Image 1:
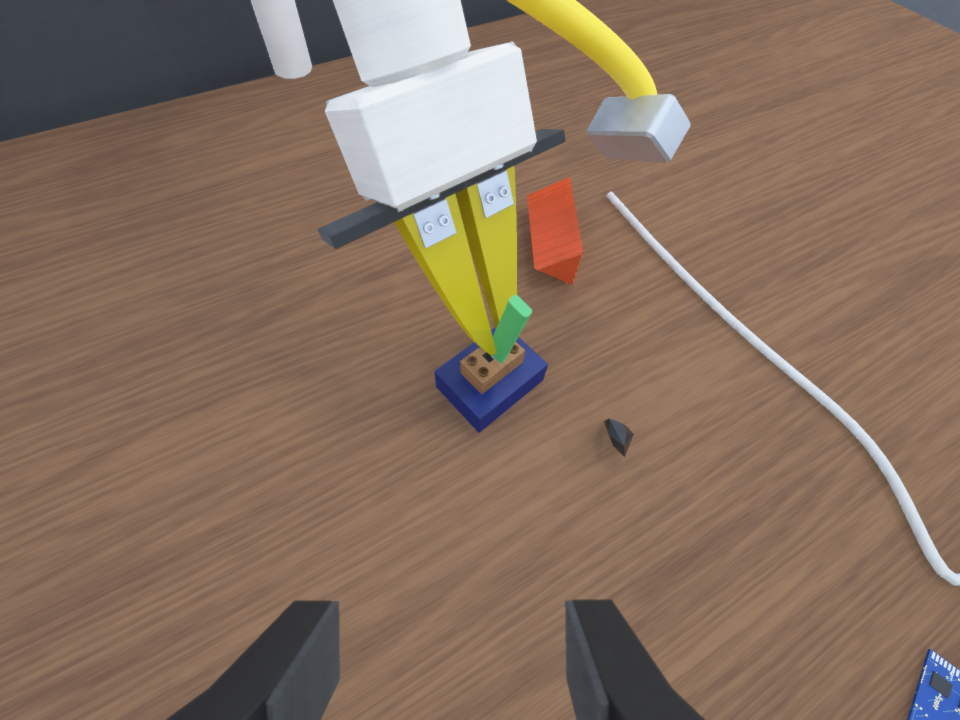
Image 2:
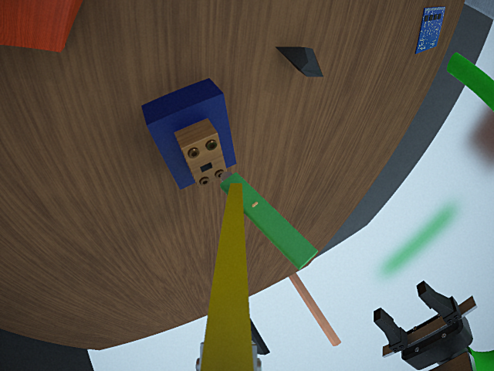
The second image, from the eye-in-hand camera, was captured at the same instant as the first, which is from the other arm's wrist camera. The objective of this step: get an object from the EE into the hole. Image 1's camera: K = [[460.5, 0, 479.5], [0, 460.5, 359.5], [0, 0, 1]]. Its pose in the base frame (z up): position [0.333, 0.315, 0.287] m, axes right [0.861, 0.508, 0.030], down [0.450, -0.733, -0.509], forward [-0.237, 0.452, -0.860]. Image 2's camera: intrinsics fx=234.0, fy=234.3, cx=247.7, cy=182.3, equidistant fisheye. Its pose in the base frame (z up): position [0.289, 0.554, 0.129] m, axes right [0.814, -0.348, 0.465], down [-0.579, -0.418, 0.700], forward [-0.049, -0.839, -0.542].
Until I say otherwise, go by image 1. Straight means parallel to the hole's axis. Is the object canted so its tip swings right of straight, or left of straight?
Left
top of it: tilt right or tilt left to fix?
left
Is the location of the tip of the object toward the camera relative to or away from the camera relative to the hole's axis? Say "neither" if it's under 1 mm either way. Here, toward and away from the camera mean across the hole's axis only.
toward
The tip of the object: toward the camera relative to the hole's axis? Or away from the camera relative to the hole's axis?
toward
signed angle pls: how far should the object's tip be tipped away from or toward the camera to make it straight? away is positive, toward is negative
-8°
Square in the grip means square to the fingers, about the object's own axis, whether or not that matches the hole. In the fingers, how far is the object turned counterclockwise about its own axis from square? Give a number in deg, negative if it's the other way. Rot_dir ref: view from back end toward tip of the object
8
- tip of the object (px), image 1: [494, 357]
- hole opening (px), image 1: [488, 356]
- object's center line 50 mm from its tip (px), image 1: [512, 321]
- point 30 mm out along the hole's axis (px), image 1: [490, 330]
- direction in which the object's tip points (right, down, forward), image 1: [-0.15, 0.36, 0.92]
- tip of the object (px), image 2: [223, 174]
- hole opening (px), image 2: [206, 167]
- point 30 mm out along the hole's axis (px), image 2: [227, 205]
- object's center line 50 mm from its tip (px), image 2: [283, 236]
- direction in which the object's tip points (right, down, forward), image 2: [-0.63, -0.61, 0.48]
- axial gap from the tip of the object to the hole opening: 9 mm
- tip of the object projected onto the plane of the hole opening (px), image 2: [217, 164]
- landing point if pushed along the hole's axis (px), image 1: [494, 364]
